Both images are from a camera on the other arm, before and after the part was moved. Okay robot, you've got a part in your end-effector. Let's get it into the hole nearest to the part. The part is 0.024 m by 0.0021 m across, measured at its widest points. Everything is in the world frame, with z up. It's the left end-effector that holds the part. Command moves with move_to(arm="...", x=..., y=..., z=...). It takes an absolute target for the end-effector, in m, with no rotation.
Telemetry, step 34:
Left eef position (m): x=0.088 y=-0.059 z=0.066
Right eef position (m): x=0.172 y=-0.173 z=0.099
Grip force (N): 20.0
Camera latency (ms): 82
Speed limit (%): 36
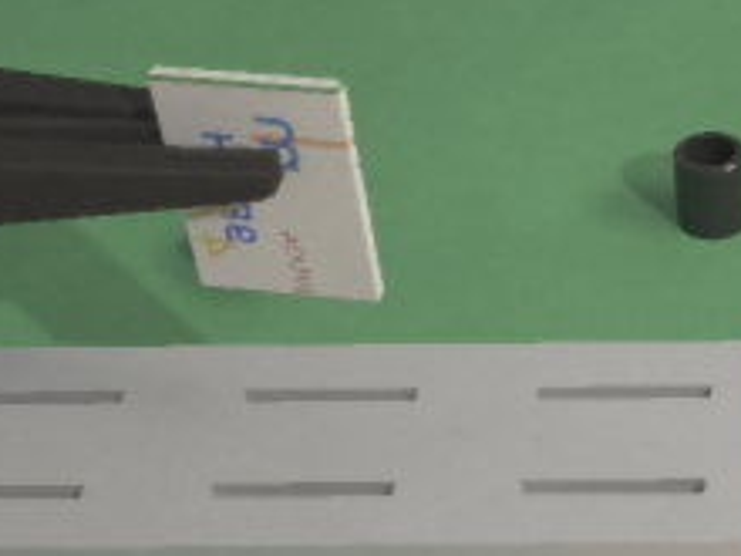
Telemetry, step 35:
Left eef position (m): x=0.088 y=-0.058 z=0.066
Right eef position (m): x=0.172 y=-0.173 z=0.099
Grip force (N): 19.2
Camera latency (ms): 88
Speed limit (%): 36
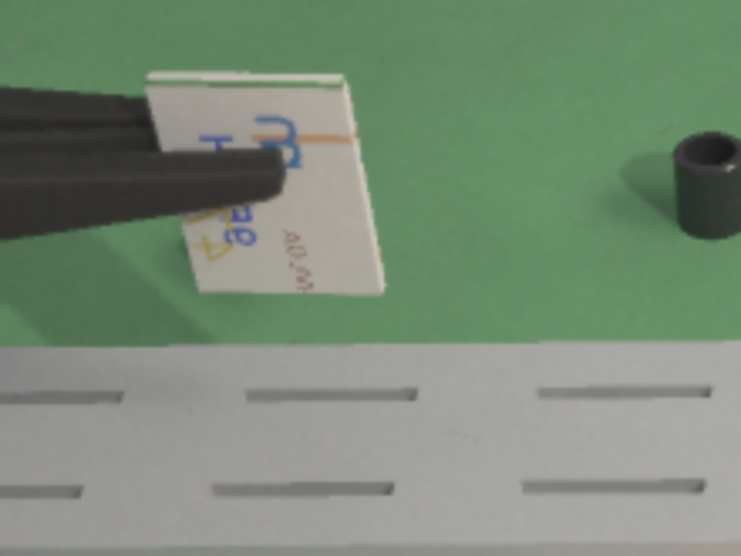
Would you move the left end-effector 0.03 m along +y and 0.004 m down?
move_to(arm="left", x=0.088, y=-0.028, z=0.062)
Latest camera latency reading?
88 ms
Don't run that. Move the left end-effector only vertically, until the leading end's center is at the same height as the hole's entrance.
move_to(arm="left", x=0.088, y=-0.058, z=0.043)
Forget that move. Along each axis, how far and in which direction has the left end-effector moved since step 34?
x=0.000 y=0.001 z=0.000
